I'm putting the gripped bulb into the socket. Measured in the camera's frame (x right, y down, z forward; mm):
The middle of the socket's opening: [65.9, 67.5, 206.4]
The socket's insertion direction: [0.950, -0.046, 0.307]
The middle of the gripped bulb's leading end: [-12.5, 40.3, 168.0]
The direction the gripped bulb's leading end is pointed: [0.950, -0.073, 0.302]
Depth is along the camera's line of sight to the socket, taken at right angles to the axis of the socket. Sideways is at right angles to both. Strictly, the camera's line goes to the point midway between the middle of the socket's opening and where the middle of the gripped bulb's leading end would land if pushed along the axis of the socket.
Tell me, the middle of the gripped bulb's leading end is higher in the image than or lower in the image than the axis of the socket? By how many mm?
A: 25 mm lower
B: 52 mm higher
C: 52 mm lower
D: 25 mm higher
D

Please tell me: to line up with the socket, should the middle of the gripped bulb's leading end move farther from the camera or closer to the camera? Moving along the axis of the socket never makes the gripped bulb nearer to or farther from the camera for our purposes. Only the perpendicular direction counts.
farther

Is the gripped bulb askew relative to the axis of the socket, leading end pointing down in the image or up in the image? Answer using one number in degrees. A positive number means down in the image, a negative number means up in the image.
-1.4

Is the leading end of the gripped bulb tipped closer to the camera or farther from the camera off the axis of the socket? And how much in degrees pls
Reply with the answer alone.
closer, 0.8 deg
